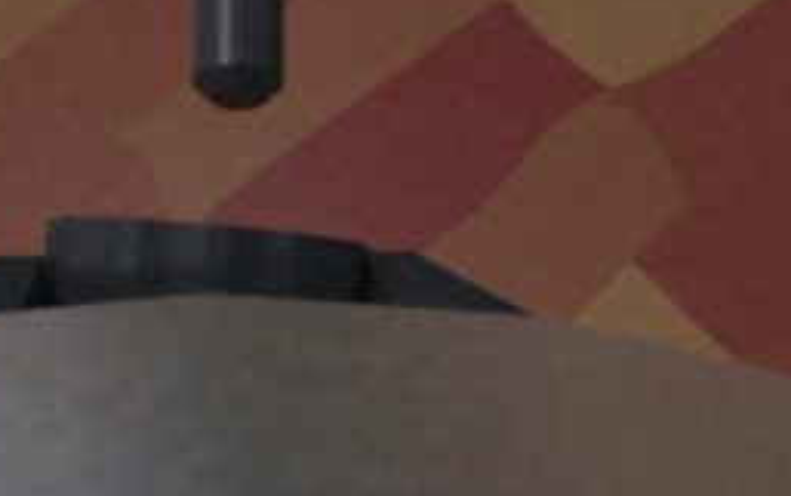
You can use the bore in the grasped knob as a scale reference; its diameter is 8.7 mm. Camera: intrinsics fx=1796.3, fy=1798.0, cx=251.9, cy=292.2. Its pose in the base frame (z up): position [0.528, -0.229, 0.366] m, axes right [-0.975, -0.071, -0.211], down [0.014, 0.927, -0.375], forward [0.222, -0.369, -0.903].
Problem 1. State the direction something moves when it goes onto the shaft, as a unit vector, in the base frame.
[0.05, -1.00, 0.08]
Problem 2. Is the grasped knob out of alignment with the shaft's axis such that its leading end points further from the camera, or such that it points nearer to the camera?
nearer
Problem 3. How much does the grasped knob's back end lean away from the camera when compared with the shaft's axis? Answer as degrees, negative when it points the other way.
16
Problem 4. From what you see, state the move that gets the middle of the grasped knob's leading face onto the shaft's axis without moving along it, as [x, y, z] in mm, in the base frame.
[-1.6, -0.4, -3.3]
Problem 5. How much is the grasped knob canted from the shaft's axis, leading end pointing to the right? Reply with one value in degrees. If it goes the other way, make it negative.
4
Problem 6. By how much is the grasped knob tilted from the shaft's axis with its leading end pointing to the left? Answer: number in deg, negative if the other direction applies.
-4
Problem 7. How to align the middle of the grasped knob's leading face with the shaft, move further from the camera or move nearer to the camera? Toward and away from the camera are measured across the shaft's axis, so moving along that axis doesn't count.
further
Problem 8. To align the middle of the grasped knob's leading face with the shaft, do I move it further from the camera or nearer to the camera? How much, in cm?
further, 0.29 cm
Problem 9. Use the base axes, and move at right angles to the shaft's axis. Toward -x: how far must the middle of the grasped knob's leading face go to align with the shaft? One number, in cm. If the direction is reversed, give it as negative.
0.16
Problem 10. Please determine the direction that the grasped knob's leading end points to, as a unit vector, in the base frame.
[-0.09, -0.94, 0.33]
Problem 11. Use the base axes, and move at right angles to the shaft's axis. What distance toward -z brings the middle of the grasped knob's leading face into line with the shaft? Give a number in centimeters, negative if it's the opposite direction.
0.33
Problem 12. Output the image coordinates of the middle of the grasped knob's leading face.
(209, 233)
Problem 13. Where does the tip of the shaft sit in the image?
(238, 99)
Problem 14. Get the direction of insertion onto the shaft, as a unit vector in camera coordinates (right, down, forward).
[0.00, -0.95, 0.30]
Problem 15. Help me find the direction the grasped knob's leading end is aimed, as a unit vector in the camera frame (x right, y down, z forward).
[0.08, -1.00, 0.03]
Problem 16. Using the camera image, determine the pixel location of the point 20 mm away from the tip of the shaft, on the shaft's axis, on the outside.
(237, 314)
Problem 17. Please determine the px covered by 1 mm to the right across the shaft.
11.2
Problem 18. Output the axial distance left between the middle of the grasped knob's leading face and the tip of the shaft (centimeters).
1.37 cm
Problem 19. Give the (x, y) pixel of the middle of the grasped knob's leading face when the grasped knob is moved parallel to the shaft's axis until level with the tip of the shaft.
(211, 85)
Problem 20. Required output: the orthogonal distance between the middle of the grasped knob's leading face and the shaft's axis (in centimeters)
0.37 cm
